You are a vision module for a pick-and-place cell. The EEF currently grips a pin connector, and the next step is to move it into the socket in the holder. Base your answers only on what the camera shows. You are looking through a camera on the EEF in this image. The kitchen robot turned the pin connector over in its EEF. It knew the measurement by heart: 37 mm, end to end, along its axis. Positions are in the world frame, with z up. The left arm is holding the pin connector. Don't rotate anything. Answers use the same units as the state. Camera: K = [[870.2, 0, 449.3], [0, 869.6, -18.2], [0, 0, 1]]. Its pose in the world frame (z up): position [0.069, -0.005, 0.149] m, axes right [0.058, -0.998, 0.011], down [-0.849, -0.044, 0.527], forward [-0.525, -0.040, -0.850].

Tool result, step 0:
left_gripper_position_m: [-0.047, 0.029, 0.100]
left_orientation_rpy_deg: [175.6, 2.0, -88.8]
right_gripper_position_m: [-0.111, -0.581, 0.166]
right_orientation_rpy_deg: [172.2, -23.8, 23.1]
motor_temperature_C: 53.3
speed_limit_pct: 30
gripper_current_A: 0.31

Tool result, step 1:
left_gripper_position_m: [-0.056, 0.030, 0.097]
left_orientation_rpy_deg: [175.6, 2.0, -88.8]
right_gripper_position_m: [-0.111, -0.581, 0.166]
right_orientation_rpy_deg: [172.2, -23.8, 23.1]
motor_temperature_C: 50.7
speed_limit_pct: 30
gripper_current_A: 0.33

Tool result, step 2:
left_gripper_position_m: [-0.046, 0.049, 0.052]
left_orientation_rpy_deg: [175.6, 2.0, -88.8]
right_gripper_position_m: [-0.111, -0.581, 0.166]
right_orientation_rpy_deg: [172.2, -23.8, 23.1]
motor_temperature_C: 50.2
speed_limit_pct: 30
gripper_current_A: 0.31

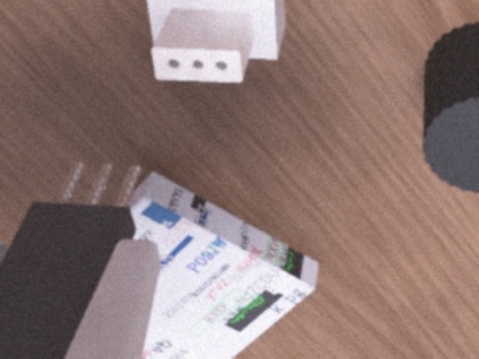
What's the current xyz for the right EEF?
[-0.111, -0.581, 0.166]
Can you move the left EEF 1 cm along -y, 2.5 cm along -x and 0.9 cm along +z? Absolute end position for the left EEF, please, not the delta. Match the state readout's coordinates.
[-0.071, 0.039, 0.061]
